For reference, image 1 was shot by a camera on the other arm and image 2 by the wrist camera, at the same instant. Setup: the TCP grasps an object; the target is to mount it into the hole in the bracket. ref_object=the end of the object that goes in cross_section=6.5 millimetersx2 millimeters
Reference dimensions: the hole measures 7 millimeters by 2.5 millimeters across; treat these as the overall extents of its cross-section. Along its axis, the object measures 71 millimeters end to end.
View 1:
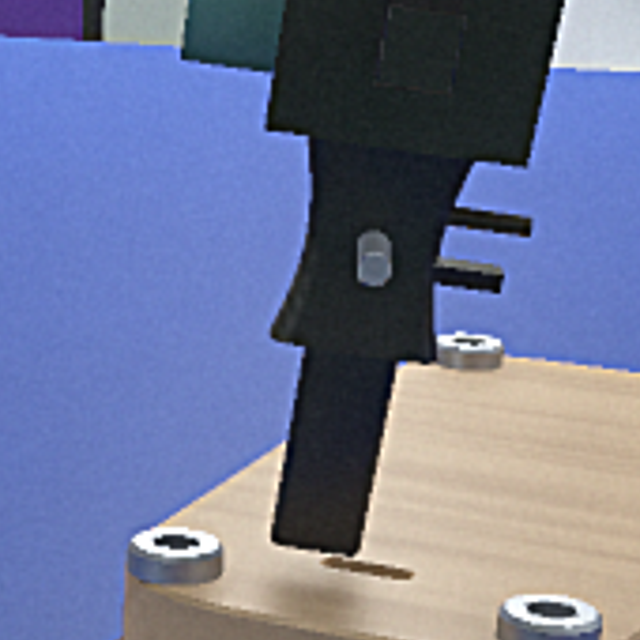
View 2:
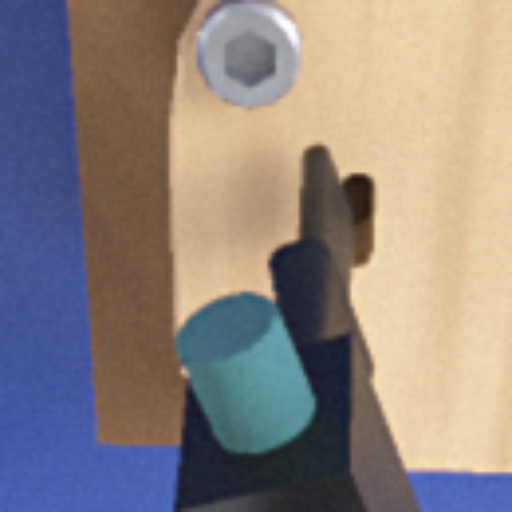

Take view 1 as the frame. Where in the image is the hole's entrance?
(367, 568)

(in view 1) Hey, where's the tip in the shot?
(314, 546)

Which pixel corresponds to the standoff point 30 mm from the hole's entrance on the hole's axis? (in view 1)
(409, 133)

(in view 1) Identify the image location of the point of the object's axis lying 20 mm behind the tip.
(367, 268)

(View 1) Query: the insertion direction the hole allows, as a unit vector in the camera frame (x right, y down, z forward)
[-0.03, 0.90, 0.44]

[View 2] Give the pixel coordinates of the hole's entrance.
(356, 221)

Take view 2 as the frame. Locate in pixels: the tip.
(327, 184)

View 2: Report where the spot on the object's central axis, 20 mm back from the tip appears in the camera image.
(321, 370)

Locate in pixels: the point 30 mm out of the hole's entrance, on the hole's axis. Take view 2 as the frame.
(364, 467)

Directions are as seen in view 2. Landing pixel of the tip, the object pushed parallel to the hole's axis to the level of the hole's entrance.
(327, 173)

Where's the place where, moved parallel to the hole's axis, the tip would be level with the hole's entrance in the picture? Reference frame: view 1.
(312, 568)

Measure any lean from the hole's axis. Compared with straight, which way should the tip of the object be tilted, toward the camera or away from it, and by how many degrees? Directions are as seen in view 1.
Toward the camera, 3°

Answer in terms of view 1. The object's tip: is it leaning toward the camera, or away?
away

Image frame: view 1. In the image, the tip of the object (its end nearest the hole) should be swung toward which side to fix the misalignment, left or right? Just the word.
right

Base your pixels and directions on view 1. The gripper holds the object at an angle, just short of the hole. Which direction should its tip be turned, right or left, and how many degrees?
Right, 6 degrees

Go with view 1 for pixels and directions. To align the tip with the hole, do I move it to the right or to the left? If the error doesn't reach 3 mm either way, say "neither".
Right

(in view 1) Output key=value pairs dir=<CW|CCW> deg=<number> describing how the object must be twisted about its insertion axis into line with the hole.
dir=CW deg=20

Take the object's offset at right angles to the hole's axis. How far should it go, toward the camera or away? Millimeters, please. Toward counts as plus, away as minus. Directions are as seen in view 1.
-1 mm

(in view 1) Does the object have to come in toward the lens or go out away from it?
out
